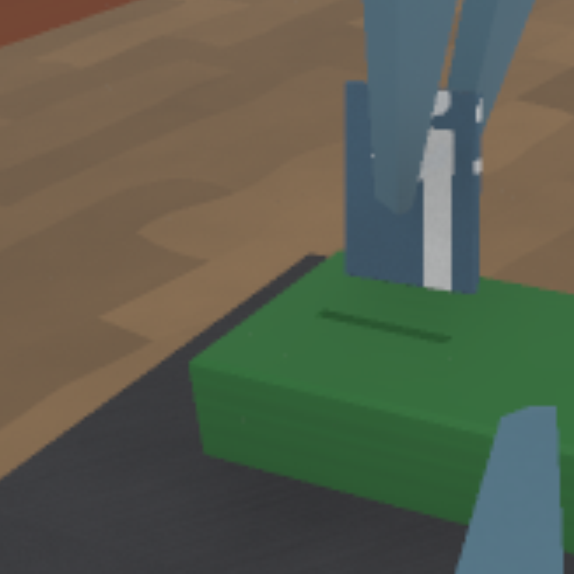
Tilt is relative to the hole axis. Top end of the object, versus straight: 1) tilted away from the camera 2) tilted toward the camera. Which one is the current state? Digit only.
1
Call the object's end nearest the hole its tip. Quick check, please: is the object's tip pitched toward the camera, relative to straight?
Yes
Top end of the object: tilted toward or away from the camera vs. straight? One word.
away
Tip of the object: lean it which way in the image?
Right
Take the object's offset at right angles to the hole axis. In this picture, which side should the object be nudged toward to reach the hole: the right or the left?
It should be nudged toward the left.
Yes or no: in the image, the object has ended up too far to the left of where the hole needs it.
No
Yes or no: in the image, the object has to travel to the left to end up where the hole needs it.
Yes
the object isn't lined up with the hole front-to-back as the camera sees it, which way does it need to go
forward, toward the camera
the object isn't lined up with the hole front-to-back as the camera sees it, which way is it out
back, away from the camera
